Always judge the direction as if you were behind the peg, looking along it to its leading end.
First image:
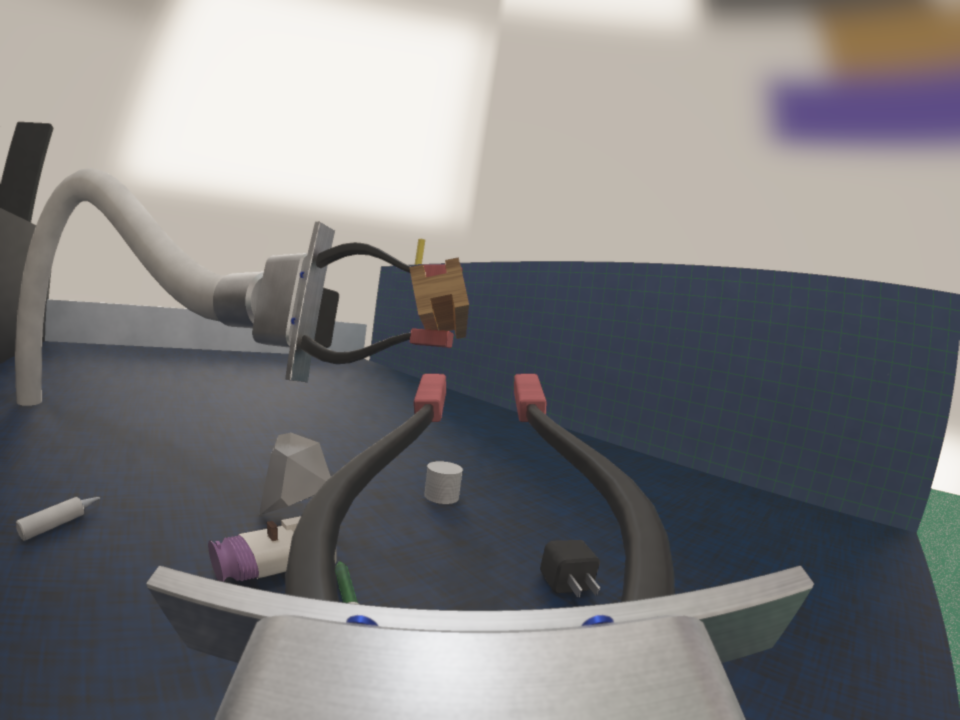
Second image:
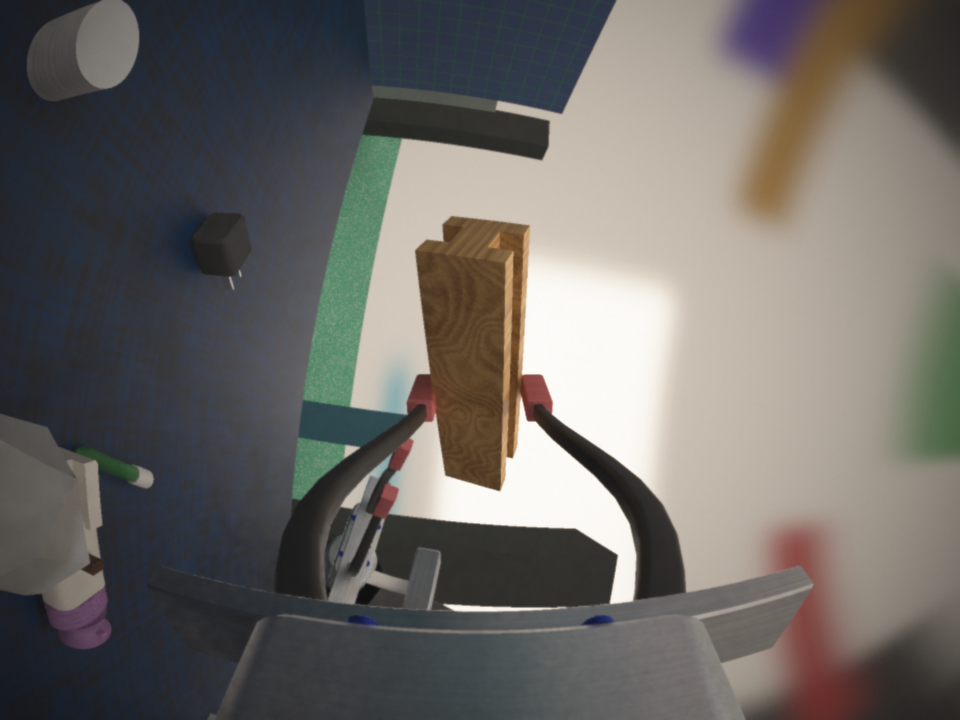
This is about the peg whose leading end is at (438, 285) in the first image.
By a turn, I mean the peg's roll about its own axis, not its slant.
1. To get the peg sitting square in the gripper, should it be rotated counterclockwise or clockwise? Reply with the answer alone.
counterclockwise
